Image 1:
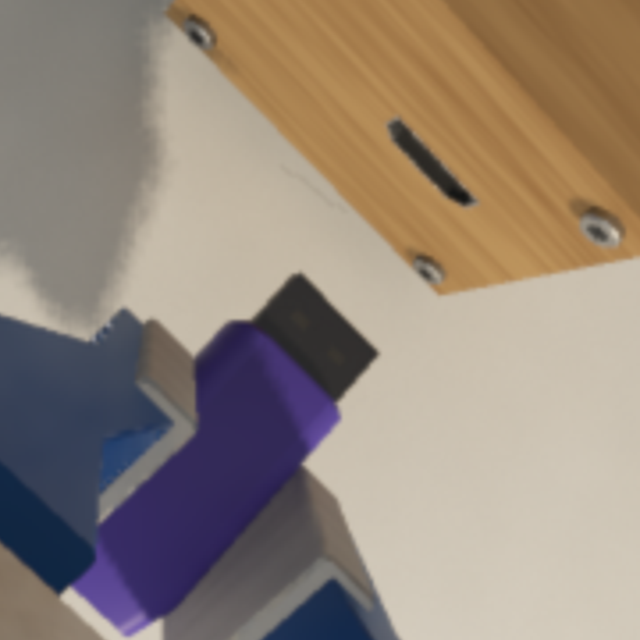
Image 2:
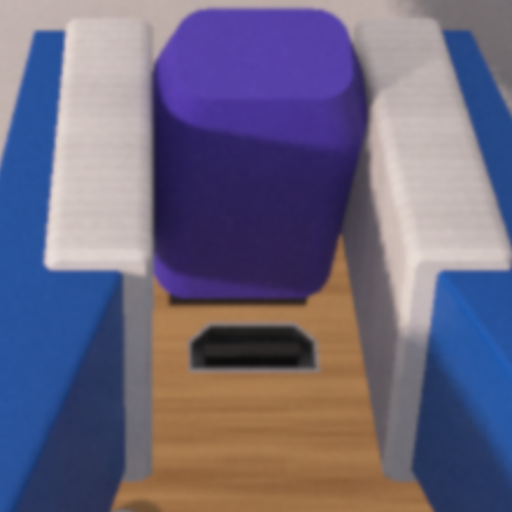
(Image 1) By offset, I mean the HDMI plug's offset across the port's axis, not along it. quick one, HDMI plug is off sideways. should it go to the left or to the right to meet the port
to the left

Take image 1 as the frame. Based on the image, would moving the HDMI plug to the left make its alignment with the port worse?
No

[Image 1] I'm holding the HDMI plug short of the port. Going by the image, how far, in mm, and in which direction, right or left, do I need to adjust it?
3.2 mm, left

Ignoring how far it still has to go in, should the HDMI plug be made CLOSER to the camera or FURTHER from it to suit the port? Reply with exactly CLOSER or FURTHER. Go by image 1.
FURTHER

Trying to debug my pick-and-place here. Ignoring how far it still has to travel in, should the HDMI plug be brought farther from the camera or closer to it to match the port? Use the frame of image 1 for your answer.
Farther
